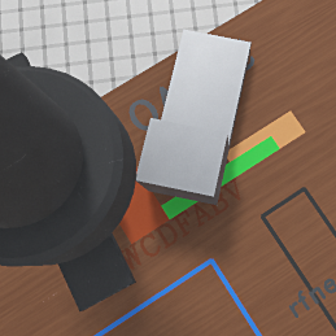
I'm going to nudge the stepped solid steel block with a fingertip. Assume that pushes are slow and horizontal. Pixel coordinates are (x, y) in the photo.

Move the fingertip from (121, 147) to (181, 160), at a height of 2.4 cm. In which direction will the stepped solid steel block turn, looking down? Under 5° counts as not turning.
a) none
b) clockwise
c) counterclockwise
c
